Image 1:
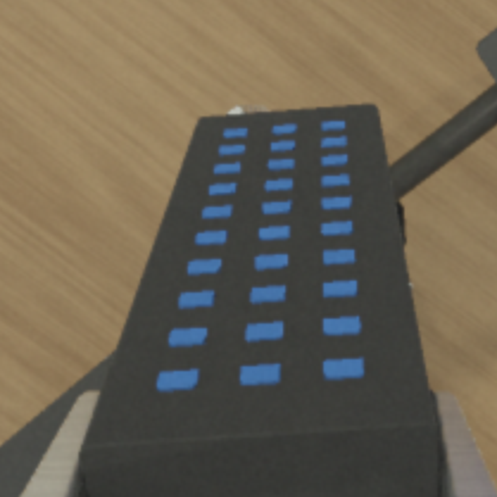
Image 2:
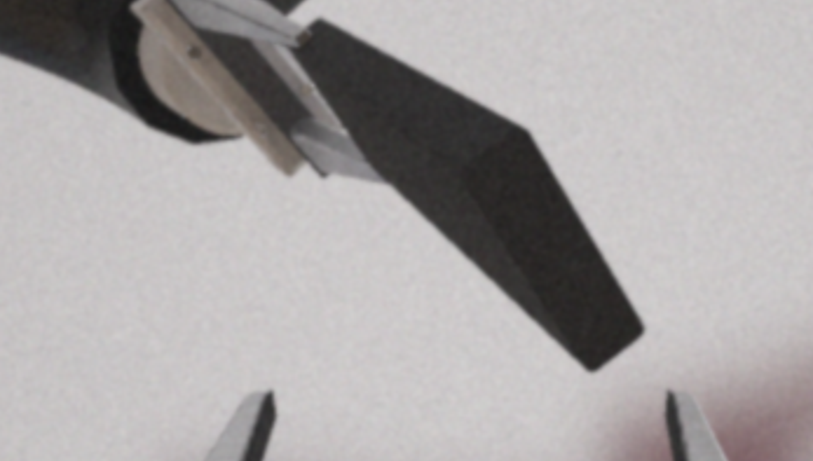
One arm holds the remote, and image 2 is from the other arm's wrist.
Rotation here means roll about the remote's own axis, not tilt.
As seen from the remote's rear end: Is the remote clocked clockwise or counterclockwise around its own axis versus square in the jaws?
Counterclockwise
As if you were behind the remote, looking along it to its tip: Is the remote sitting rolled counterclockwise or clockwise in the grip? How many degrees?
Counterclockwise, 5°
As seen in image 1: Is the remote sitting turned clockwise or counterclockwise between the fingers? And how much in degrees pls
Counterclockwise, 5°
